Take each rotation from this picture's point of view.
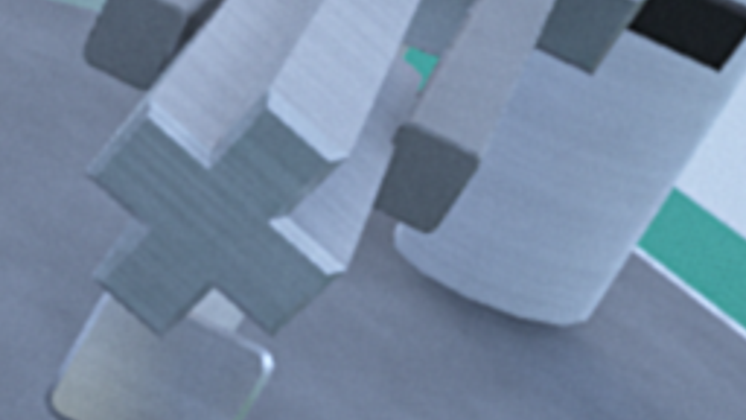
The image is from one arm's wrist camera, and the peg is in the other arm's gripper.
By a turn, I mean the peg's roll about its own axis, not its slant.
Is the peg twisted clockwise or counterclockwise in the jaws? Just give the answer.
clockwise
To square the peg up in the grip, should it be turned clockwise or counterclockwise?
counterclockwise
